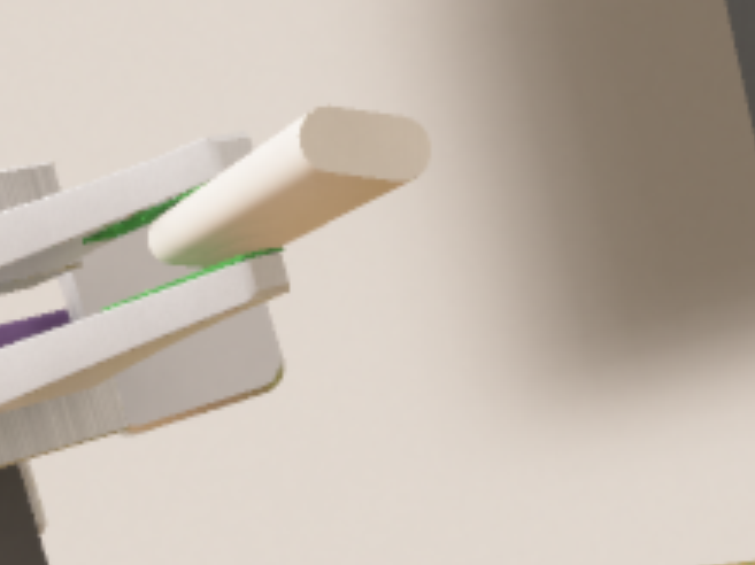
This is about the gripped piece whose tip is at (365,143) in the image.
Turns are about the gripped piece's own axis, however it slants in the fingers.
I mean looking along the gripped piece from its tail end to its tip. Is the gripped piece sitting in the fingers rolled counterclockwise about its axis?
yes
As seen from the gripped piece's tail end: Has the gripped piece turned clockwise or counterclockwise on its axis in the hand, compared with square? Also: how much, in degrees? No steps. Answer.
20 degrees counterclockwise
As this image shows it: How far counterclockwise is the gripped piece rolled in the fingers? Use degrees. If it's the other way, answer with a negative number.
-20
